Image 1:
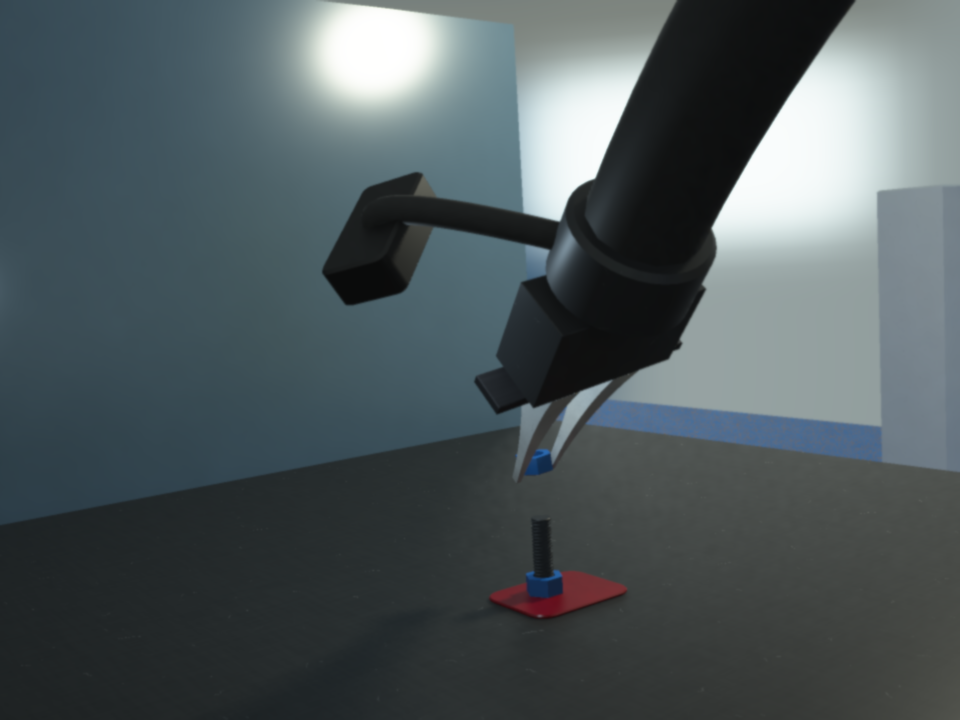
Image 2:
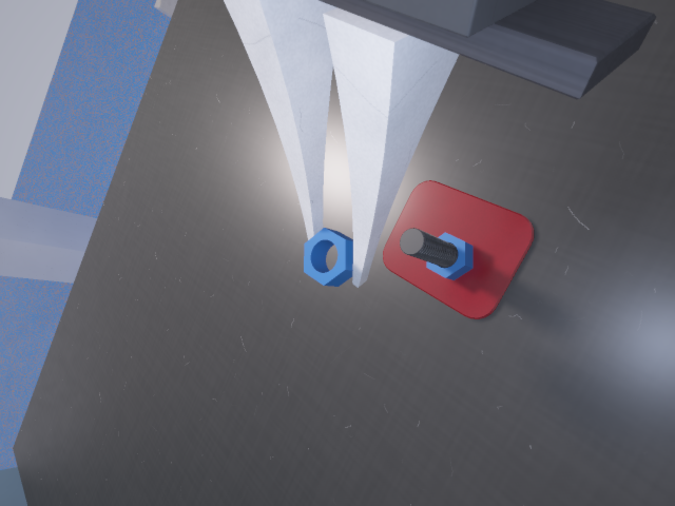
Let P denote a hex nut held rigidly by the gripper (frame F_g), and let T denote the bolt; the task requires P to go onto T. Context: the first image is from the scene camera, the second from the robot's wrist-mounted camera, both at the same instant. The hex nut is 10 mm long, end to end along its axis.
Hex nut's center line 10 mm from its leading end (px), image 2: (324, 256)
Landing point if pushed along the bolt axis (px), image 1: (537, 507)
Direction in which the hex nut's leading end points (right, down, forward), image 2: [0.56, 0.11, 0.82]
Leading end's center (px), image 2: (338, 258)
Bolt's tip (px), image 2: (411, 241)
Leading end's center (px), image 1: (535, 470)
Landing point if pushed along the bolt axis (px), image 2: (370, 266)
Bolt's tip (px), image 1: (540, 517)
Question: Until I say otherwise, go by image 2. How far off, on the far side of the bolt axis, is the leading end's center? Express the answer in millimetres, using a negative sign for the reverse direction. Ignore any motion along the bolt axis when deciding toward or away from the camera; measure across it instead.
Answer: 15.8
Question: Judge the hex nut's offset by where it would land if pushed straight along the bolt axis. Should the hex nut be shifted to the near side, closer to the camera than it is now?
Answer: Yes
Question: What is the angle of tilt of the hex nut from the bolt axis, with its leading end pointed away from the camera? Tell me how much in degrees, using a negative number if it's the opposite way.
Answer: 5
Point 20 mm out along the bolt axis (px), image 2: (385, 231)
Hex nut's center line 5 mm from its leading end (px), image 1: (534, 462)
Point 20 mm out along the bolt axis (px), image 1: (539, 482)
